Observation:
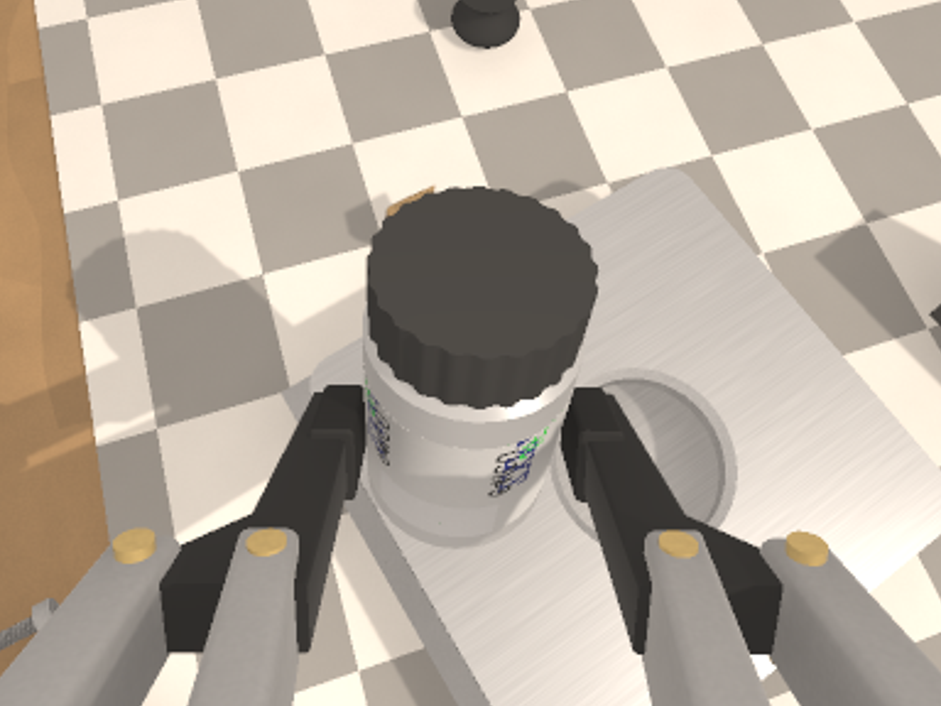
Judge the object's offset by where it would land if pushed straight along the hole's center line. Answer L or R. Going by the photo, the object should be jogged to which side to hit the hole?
R
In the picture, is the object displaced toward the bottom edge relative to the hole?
Yes
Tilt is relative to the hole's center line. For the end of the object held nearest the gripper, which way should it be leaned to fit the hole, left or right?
left
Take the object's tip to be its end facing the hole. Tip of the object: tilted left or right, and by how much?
Left by 2°
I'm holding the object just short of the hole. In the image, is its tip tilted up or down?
Down
